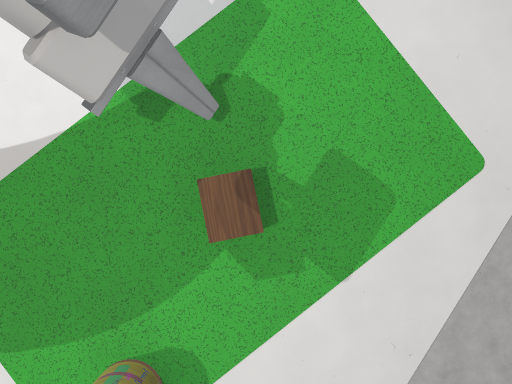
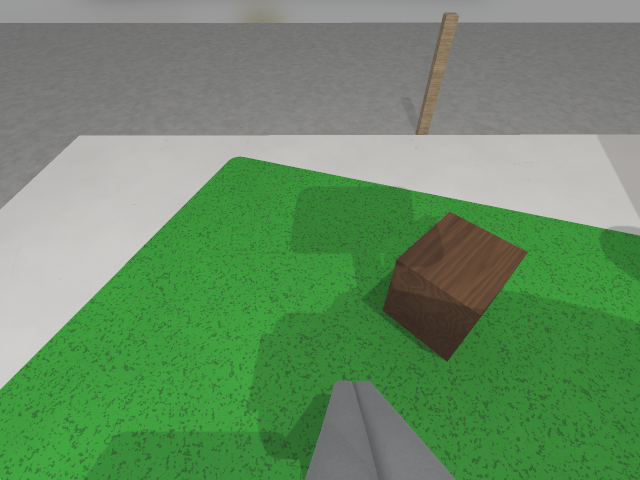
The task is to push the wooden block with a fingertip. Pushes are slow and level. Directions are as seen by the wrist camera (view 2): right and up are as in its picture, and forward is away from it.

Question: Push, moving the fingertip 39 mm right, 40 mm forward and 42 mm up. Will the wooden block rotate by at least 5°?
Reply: Yes.

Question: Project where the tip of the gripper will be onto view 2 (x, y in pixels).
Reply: (421, 269)

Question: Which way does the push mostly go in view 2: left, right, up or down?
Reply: up

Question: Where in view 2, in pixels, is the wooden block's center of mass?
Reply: (448, 284)
